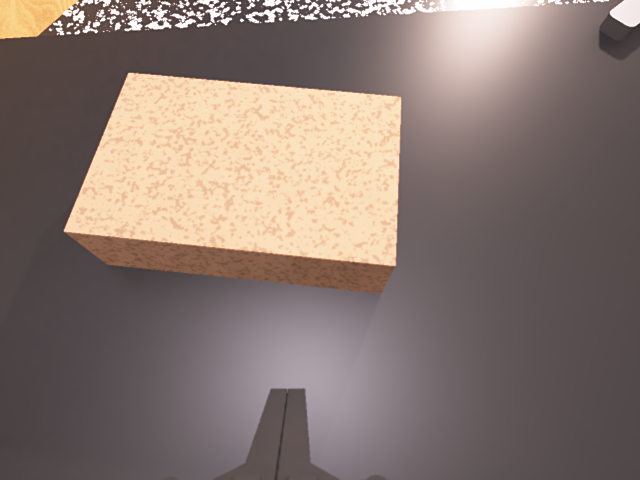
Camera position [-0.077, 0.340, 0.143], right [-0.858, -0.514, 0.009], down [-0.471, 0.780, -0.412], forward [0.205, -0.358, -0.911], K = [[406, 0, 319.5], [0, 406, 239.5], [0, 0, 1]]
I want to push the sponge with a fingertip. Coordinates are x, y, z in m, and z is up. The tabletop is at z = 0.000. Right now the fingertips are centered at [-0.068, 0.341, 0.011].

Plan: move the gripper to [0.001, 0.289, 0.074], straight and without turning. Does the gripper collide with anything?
No

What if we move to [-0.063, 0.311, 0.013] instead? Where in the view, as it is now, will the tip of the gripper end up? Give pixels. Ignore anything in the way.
[324, 312]

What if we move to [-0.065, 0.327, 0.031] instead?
[301, 351]

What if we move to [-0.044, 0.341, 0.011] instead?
[223, 364]

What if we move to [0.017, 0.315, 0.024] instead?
[115, 195]
